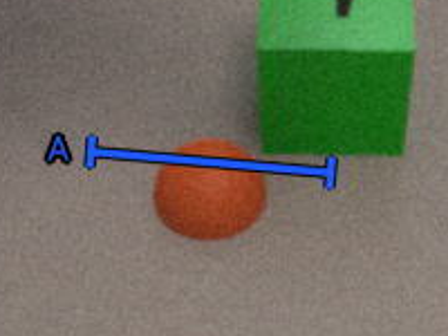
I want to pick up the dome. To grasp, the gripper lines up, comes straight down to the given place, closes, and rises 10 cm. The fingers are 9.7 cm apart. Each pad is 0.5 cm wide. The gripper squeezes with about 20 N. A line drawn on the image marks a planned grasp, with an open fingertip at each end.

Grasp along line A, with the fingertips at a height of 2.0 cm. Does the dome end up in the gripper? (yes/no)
no
